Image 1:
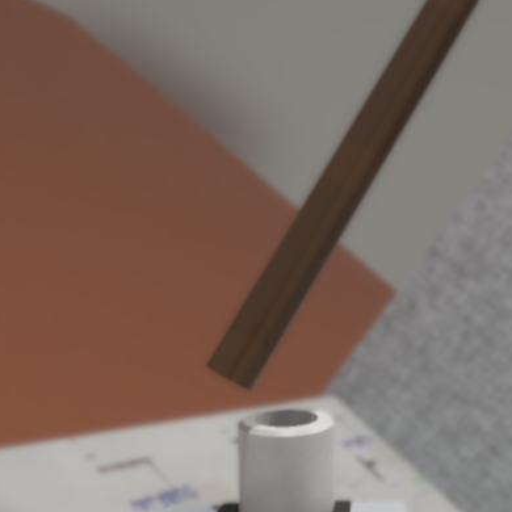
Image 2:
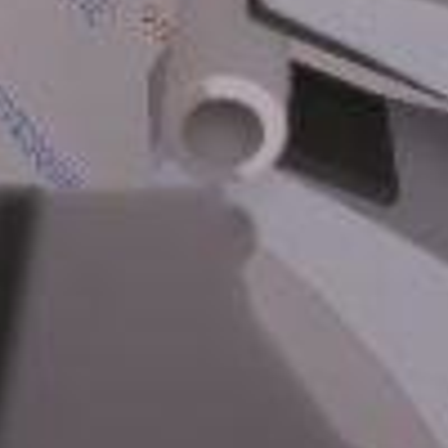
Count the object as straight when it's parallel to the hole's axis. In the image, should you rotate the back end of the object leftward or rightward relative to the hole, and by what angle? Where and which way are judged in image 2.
Rightward, 4.0°
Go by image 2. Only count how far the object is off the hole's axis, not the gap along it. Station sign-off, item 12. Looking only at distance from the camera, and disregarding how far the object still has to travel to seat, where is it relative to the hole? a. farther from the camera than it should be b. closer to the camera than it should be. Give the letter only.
a
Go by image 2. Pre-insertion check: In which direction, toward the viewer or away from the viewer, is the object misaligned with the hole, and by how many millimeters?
Away from the viewer, 5.1 mm
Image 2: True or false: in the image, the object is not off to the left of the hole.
True
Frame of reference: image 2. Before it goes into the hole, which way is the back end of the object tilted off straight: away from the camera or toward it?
The back end is tilted 33.9° toward the camera.
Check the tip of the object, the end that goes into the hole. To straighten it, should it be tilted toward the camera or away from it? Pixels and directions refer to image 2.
Toward the camera
